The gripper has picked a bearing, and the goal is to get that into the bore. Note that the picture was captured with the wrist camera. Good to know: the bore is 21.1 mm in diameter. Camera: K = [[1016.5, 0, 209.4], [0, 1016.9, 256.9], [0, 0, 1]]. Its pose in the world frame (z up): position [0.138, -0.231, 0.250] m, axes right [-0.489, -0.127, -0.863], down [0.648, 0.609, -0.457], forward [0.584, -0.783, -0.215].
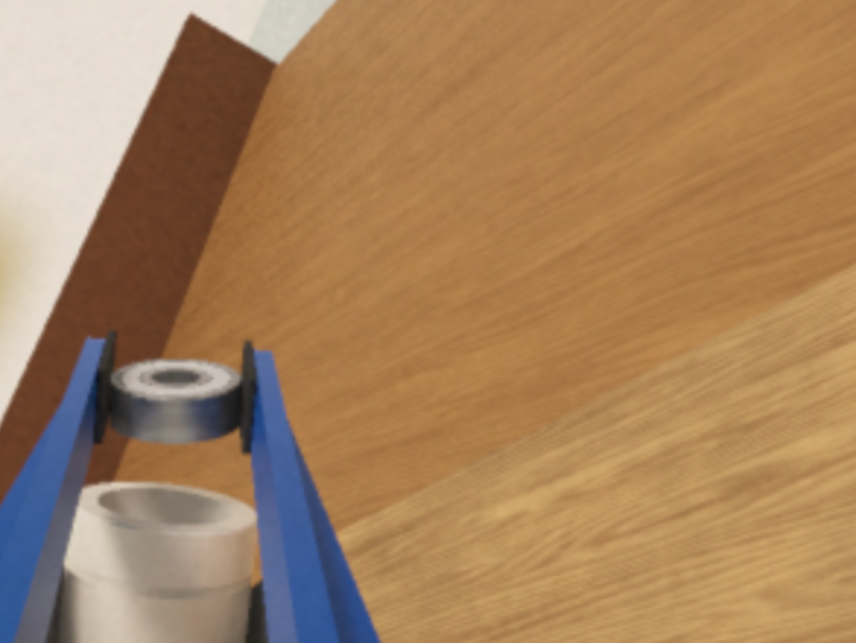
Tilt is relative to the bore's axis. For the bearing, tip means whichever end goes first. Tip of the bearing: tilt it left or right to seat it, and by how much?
Left by 6°

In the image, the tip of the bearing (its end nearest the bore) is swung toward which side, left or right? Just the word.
right

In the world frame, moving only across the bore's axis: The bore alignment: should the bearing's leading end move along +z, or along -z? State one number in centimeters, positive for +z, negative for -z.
0.02

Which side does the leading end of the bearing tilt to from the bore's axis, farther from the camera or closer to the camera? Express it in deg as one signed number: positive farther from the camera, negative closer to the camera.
10

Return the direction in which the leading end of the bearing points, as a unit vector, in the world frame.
[0.74, 0.46, -0.48]

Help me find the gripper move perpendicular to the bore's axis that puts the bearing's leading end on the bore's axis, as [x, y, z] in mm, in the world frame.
[0.1, 0.0, 0.2]

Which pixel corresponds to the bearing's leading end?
(175, 420)

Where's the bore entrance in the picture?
(165, 505)

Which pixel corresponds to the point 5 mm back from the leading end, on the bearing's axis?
(175, 388)

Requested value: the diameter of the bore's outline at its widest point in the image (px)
136

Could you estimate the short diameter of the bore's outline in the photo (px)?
35

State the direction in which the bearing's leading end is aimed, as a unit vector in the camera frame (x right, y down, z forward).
[-0.01, 0.98, 0.18]

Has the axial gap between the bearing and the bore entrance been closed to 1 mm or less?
no

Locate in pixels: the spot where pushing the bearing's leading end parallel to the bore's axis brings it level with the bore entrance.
(166, 505)

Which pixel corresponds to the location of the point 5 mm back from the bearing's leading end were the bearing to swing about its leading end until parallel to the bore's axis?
(179, 387)
